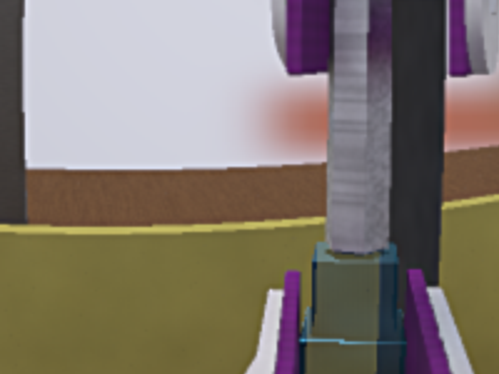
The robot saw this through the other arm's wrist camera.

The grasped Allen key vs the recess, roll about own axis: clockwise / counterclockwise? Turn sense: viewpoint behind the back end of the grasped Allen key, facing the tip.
clockwise

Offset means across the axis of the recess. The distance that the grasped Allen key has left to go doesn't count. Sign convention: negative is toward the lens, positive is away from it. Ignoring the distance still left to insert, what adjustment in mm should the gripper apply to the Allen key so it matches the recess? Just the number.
6
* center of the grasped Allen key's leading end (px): (356, 247)
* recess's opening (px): (355, 252)
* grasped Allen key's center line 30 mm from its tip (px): (359, 39)
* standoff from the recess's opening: 3 mm
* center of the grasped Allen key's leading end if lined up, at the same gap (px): (355, 236)
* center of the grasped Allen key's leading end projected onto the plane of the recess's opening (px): (356, 264)
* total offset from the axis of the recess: 6 mm
